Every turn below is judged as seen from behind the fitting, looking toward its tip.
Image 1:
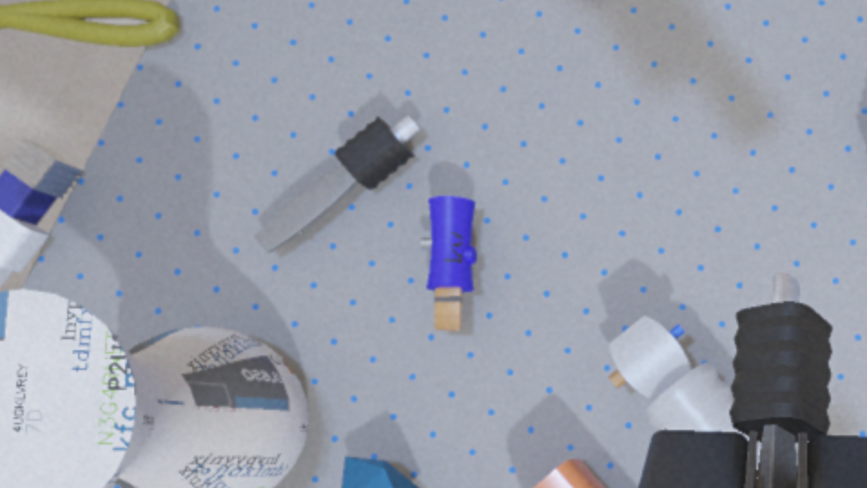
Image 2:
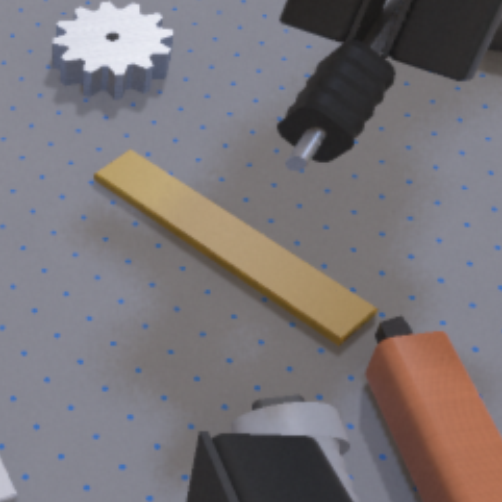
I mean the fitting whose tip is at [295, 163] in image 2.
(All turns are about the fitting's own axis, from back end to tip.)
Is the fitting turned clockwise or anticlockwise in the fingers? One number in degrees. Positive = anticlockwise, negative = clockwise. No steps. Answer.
28
